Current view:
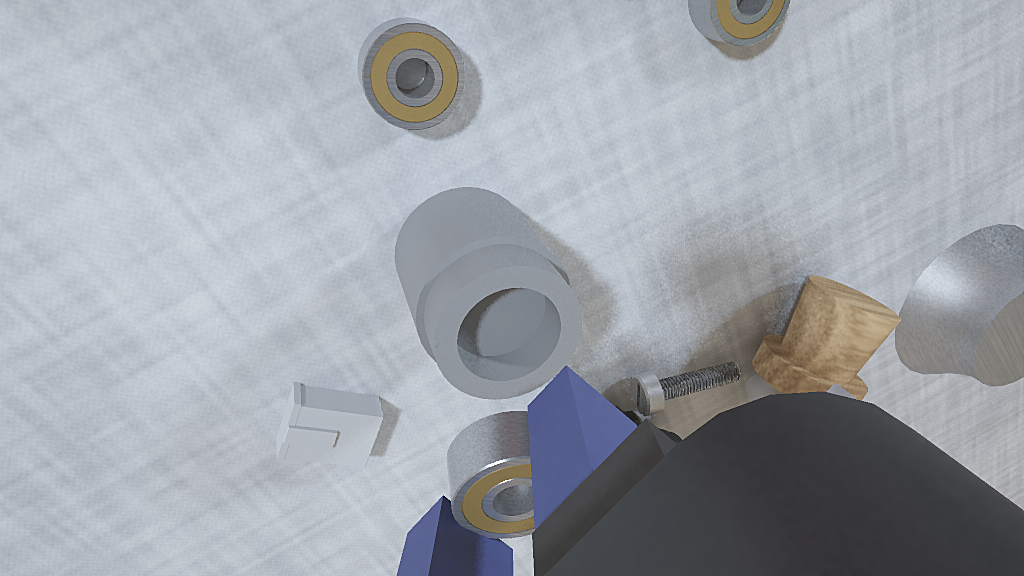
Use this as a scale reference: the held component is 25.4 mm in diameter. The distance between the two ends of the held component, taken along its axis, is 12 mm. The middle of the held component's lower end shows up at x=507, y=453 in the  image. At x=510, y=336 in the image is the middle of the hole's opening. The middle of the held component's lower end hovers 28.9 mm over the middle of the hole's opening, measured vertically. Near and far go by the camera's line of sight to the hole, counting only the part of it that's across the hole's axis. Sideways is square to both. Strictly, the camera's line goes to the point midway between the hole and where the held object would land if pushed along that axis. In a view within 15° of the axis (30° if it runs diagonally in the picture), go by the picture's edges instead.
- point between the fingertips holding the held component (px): x=519, y=475
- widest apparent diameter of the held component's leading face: 122 px
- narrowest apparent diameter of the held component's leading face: 78 px
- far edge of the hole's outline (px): x=527, y=374
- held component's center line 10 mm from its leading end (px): x=515, y=493
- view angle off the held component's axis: 51°
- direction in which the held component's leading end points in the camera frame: [-0.17, -0.60, 0.79]
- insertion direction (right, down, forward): [-0.30, -0.46, 0.84]
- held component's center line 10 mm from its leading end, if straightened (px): x=522, y=487
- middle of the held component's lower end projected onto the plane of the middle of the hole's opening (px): x=474, y=375
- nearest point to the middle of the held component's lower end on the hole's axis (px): x=550, y=408
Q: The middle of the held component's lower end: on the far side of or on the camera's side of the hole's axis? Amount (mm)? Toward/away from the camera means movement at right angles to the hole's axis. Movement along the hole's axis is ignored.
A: 5.8 mm to the far side
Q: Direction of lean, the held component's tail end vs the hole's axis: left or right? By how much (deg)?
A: 10° left
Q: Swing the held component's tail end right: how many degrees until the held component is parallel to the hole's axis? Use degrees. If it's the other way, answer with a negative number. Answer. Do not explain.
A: 10
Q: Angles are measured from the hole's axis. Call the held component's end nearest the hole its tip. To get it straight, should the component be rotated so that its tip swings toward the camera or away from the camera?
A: Away from the camera
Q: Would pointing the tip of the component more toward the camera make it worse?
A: Yes
